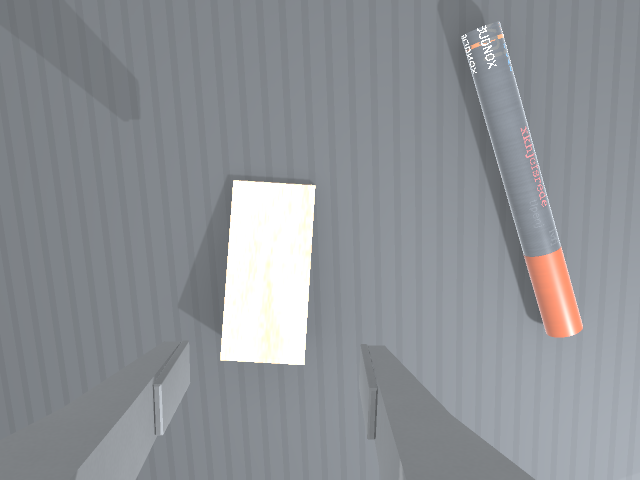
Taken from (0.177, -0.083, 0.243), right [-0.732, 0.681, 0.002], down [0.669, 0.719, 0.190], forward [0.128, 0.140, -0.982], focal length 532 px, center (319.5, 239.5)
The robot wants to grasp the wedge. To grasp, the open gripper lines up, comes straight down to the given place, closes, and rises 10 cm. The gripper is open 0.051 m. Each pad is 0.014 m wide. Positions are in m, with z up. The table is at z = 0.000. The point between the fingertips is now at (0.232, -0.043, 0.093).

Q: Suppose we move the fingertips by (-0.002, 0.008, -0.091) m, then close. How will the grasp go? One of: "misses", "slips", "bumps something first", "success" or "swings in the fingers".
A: bumps something first
